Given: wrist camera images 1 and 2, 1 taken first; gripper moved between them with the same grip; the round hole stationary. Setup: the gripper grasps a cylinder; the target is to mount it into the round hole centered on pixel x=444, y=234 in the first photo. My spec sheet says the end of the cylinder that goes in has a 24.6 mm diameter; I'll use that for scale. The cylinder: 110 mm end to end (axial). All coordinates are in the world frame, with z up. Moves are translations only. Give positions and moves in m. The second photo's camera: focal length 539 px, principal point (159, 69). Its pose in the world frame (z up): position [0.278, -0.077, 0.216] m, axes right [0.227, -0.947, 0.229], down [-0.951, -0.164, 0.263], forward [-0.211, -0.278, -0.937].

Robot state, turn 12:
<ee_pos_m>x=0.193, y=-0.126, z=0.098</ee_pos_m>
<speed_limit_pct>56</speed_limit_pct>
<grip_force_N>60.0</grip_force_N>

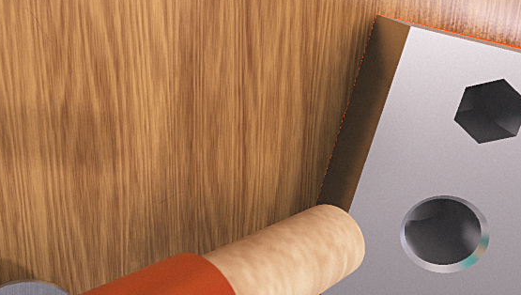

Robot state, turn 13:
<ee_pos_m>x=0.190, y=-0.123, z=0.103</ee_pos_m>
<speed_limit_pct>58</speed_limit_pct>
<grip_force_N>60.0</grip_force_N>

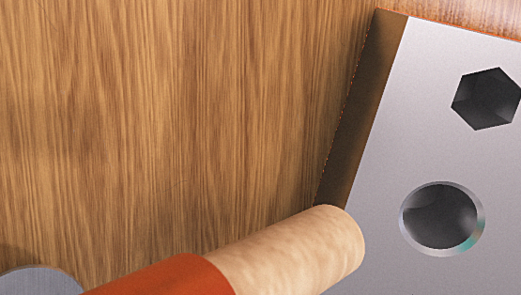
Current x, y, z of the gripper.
x=0.190, y=-0.123, z=0.103
